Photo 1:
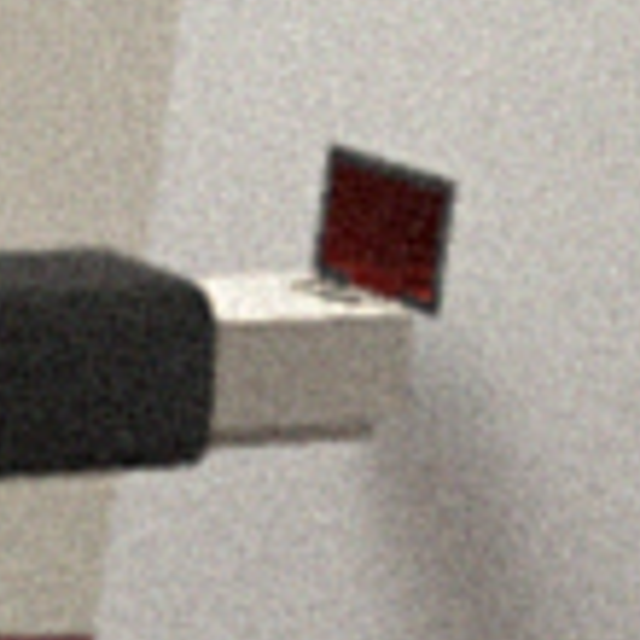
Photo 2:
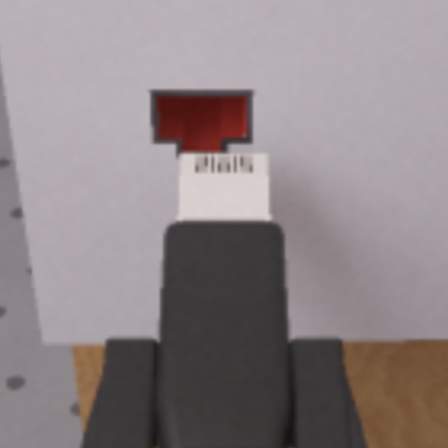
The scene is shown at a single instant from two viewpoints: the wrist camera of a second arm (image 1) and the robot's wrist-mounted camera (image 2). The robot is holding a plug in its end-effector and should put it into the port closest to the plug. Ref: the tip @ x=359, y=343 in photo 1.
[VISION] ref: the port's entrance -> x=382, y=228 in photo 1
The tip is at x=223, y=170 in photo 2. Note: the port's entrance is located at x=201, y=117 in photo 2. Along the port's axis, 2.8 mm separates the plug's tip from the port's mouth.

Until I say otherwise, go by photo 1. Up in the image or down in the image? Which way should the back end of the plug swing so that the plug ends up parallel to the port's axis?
Up
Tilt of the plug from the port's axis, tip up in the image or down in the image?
Up
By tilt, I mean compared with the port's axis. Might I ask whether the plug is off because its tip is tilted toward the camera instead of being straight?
Yes
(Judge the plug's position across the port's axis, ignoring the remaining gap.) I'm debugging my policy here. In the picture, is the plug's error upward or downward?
Downward
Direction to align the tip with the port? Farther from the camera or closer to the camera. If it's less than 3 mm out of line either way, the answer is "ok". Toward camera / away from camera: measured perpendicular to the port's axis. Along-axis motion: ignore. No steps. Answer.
ok
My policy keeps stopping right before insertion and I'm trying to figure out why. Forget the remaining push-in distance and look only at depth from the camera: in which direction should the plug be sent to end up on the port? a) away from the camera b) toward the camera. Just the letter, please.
a
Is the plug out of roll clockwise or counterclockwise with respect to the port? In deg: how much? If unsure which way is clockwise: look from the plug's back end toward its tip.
Counterclockwise, 0.3 degrees
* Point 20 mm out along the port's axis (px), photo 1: x=118, y=210
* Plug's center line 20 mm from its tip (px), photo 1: x=83, y=358
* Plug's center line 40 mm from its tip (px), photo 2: x=223, y=410
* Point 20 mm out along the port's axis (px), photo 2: x=202, y=209
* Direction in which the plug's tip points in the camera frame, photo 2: [0.00, -0.72, 0.69]
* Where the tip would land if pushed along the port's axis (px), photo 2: x=223, y=158
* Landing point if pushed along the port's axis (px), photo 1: x=395, y=345
